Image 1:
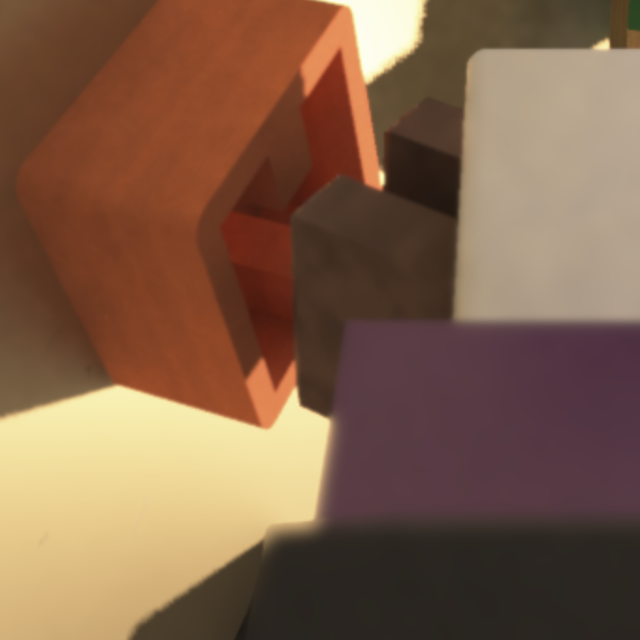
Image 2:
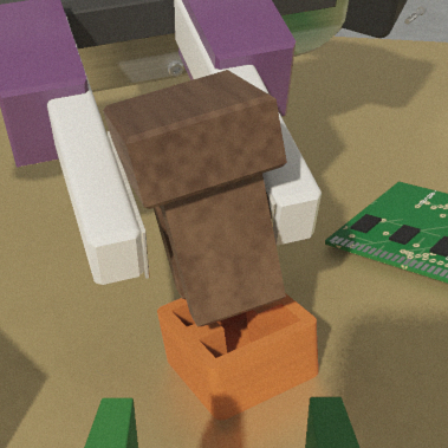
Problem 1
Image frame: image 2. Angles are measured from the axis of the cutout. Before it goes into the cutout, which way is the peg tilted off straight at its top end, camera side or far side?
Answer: Far side

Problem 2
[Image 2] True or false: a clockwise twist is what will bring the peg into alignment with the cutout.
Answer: False

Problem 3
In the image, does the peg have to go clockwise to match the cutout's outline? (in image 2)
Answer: No.

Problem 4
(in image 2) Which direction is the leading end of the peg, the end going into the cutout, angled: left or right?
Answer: right

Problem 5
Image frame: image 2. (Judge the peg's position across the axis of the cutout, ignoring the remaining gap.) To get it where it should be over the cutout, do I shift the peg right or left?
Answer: right

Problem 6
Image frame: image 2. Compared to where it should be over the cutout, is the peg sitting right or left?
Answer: left

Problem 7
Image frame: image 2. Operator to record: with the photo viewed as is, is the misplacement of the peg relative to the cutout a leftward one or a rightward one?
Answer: Leftward

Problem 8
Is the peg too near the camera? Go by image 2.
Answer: No
